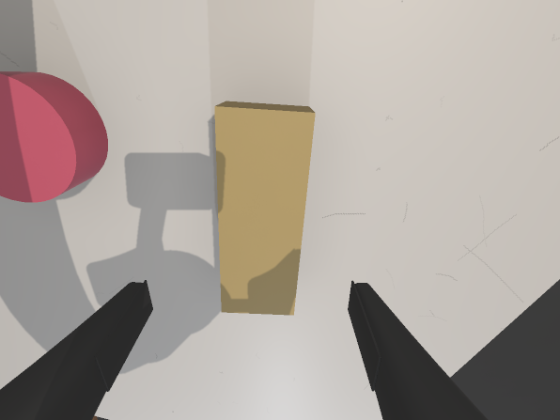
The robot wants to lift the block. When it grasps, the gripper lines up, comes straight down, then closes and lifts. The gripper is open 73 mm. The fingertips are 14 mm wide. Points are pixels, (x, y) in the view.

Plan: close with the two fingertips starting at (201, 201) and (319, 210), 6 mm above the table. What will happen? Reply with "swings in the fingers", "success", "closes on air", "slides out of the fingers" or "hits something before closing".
success
